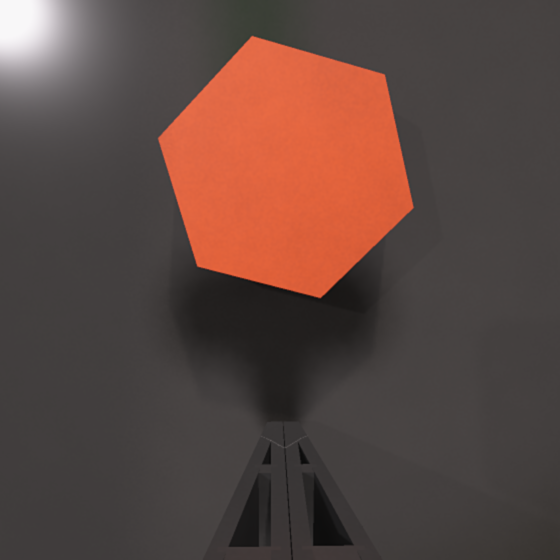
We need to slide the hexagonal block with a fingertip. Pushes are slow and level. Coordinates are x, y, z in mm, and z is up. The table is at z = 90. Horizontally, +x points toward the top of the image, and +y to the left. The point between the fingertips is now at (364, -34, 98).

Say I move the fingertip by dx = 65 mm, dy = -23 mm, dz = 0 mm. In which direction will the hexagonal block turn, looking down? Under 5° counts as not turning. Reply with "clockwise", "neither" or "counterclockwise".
counterclockwise

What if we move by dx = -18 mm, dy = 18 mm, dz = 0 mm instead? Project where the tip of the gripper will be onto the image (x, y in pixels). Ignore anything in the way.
(215, 510)
